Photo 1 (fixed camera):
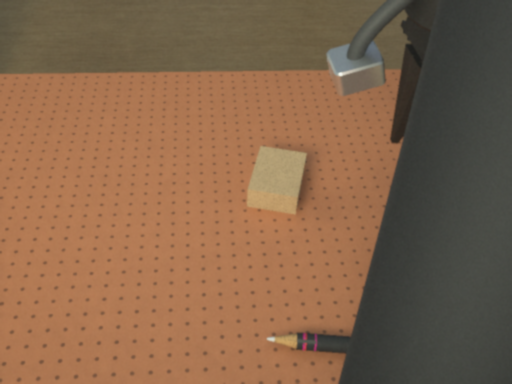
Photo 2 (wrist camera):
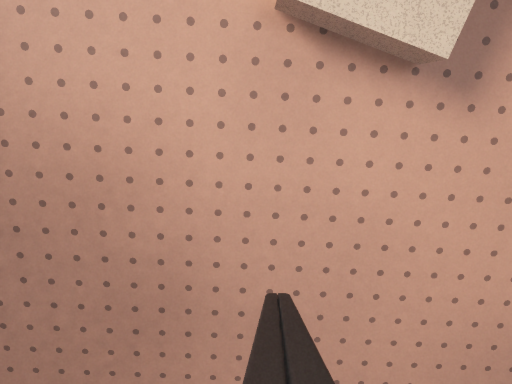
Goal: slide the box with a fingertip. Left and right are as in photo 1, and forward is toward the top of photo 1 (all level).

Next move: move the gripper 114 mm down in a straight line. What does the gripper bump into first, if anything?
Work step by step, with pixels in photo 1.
Path of the gripper's tip: [393, 142] to [372, 224]
Height above the table: 92 mm to -22 mm
After 93 mm, a finger hits the table at [378, 210].
Answer: The table
